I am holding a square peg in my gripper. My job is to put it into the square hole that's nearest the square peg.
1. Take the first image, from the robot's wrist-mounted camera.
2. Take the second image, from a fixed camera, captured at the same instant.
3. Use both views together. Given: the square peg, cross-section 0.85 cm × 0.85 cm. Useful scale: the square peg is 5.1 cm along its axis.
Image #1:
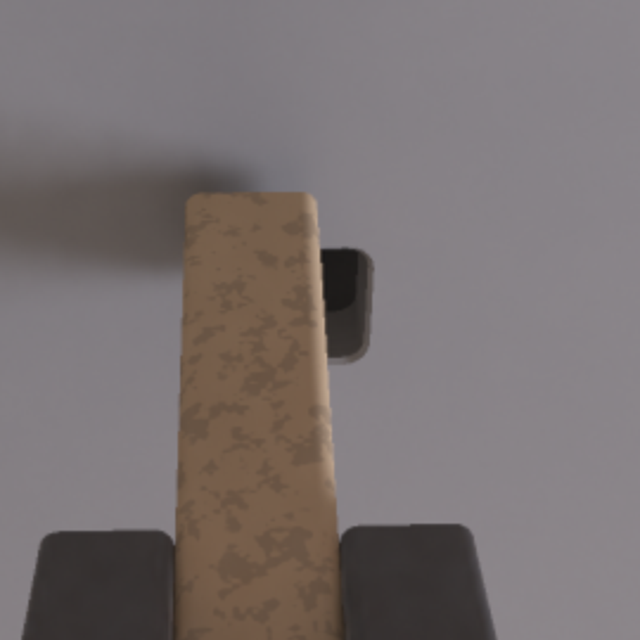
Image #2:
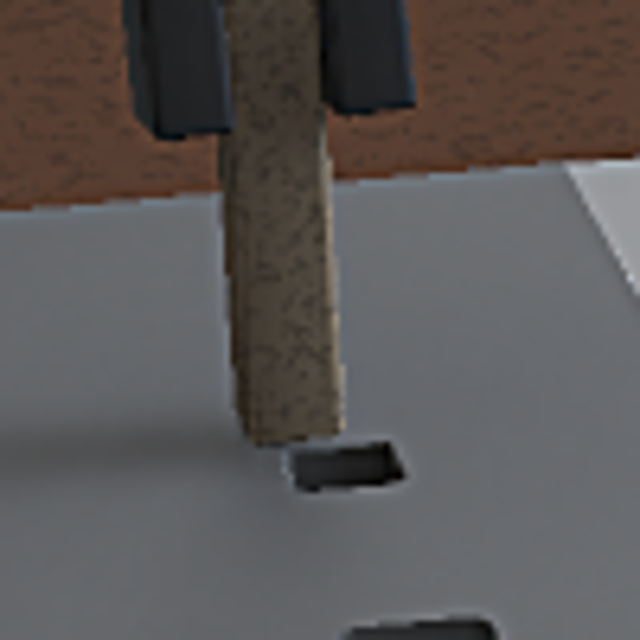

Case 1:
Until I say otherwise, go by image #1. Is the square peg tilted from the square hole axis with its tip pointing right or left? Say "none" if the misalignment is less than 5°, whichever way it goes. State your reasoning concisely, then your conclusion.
Tip at (251, 238)
30 mm back along its center line: (257, 595)
If it were straight, that would be at (279, 561)
The difference has a component of 25.8 px left
At about 19.22 px/mm, that's 25.8 / 19.22 = 1.3 mm
Its back end leans asin(1.3 / 30) = 2° that way, so its tip points right
Final answer: none
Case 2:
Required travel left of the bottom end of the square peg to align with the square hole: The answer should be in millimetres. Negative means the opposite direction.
-2.7
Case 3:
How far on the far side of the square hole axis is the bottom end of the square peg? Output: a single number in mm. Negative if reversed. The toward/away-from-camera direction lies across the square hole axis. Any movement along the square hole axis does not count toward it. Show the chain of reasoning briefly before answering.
Image #1: tip at (251, 238), square hole at (299, 307)
Image #2: tip at (289, 422), square hole at (342, 466)
Let g be the gap along the axis, d the offset away from image #1's camera, and s the offset to the right in image #1
s ≈ -2.7 mm
In image #1 it looks -4.9 mm out along the axis: 0.59 g + 0.81 d + 0.01 s = -4.9
In image #2 it looks 3.9 mm out along the axis: 0.92 g - 0.38 d + 0.1 s = 3.9
Solving: g = 1.6 mm, d = -7.2 mm
Final answer: -7.2
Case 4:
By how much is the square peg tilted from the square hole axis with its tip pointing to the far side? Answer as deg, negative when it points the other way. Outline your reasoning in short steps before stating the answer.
Tip at (251, 238)
30 mm back along its center line: (257, 595)
If it were straight, that would be at (279, 561)
The difference has a component of 33.0 px to the far side
At about 14.15 px/mm, that's 33.0 / 14.15 = 2.3 mm
Its back end leans asin(2.3 / 30) = 4° that way, so its tip points to the near side
Final answer: -4
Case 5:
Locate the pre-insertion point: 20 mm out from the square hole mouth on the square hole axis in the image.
(323, 506)
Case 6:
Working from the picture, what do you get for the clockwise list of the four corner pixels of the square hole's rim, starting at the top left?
(233, 253), (369, 250), (363, 360), (232, 362)
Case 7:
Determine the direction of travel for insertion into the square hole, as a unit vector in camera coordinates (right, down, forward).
[-0.06, -0.51, 0.86]
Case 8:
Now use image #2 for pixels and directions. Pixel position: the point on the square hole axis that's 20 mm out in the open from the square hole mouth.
(335, 249)
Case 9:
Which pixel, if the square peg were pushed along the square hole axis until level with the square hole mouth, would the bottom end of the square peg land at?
(290, 439)
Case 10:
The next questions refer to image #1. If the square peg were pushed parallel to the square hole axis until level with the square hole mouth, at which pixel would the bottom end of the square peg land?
(250, 225)
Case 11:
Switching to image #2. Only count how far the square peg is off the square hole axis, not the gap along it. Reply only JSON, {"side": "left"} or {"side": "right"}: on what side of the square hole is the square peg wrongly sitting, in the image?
{"side": "left"}
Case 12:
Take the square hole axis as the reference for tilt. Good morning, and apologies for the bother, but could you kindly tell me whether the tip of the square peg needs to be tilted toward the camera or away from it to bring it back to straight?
Toward
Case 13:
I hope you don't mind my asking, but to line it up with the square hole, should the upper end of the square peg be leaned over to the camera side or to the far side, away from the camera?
Far side
